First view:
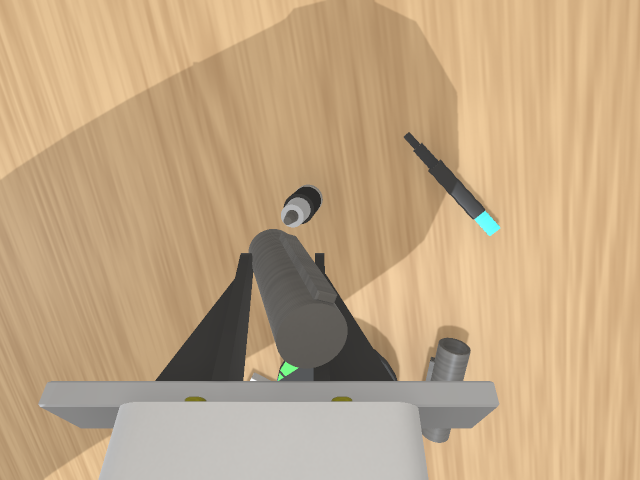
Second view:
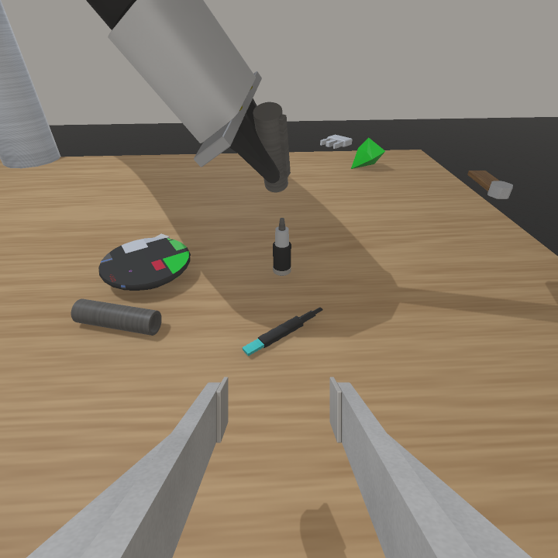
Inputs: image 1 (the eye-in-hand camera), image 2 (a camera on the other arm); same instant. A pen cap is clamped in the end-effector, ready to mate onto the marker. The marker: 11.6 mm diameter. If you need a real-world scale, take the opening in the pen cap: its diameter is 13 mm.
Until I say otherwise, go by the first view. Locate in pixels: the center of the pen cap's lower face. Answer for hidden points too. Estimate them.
(272, 251)
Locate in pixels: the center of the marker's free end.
(287, 221)
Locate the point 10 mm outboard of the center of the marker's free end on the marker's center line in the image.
(281, 227)
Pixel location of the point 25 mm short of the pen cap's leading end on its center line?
(285, 279)
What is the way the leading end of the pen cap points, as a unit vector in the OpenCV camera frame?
[-0.27, -0.31, 0.91]
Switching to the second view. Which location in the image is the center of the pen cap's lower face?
(276, 183)
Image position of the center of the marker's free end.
(282, 218)
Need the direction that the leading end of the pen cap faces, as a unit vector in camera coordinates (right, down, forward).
[0.08, 0.48, 0.87]
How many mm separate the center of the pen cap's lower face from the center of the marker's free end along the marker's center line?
27.9 mm
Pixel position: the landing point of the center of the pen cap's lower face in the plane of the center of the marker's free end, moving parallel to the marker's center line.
(276, 219)
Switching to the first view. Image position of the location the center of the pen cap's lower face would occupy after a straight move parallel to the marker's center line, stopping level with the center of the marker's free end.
(289, 230)
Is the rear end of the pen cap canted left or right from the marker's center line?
Right
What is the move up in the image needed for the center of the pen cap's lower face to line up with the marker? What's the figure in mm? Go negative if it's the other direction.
4.0
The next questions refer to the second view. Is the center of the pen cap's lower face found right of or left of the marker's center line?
Left
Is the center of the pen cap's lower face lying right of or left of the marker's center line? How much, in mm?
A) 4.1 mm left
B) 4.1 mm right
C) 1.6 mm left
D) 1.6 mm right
A
